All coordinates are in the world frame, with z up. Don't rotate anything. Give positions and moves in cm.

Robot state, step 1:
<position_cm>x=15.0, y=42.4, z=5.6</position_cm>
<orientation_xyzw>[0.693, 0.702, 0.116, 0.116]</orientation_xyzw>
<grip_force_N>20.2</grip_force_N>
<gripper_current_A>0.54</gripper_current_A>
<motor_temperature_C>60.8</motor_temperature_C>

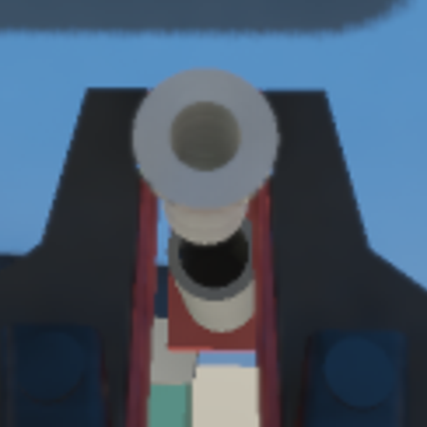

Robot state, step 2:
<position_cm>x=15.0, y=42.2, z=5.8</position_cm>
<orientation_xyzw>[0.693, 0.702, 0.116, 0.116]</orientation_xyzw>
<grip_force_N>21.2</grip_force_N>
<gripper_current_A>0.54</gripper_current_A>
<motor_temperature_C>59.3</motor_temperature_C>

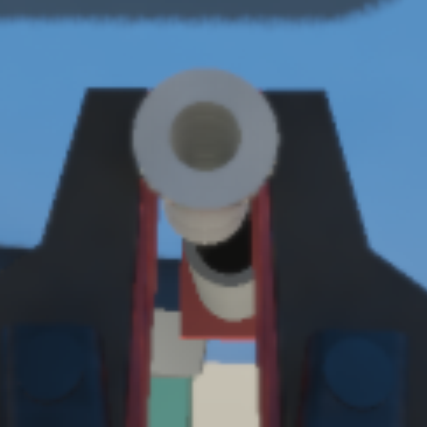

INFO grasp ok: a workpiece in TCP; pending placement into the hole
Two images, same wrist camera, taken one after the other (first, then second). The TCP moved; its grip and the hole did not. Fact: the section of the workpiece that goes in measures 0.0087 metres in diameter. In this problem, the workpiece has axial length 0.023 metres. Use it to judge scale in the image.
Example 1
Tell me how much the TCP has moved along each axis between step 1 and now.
x=0.0, y=-0.2, z=0.2
